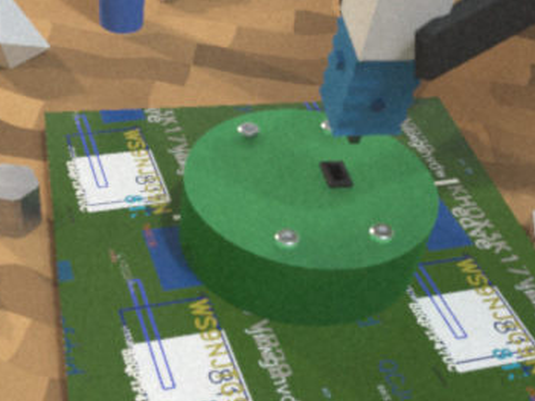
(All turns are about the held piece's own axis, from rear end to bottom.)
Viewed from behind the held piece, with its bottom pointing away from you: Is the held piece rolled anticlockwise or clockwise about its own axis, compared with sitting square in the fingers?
Clockwise

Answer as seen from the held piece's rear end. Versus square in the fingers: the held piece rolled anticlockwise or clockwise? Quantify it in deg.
Clockwise, 26 degrees

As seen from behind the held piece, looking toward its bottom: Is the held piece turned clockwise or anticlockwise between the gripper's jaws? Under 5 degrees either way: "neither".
Clockwise
